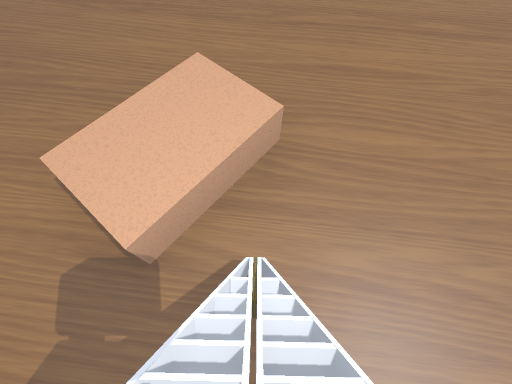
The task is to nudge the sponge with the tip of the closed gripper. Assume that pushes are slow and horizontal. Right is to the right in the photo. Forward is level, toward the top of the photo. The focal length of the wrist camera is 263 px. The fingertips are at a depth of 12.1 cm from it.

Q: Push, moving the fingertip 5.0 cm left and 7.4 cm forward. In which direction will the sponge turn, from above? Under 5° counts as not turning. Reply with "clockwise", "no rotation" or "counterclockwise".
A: no rotation
